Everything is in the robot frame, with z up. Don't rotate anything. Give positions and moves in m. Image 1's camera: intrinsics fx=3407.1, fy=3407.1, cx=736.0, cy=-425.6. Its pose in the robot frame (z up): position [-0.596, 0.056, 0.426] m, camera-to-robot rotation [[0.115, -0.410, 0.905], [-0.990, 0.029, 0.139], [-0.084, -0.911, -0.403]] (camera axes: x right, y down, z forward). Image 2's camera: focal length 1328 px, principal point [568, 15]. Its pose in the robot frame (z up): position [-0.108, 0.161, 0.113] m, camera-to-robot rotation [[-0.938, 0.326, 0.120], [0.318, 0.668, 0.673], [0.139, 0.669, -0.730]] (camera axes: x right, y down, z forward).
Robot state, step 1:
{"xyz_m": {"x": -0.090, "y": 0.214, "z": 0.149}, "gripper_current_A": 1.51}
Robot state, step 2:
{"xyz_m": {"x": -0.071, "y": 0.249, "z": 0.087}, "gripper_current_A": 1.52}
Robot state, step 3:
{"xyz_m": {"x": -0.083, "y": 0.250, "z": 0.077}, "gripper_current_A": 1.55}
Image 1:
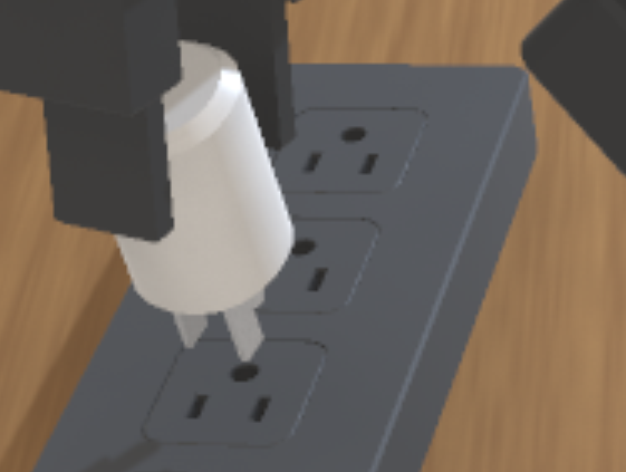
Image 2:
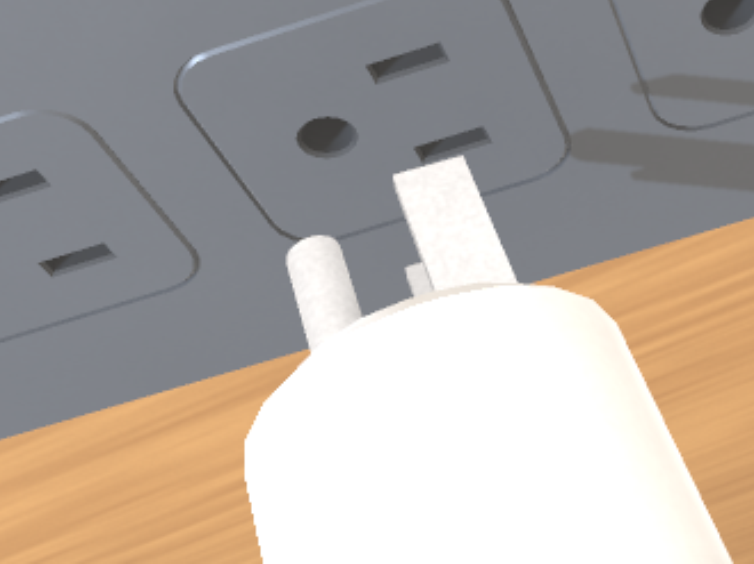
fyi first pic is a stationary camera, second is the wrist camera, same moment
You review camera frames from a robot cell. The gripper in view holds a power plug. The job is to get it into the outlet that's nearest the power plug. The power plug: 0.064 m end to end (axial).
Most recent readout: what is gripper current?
1.55 A
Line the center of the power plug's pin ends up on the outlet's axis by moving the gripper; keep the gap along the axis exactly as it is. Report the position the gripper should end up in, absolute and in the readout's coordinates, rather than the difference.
{"x": -0.083, "y": 0.253, "z": 0.077}
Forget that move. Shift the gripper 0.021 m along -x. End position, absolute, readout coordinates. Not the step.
{"x": -0.104, "y": 0.250, "z": 0.077}
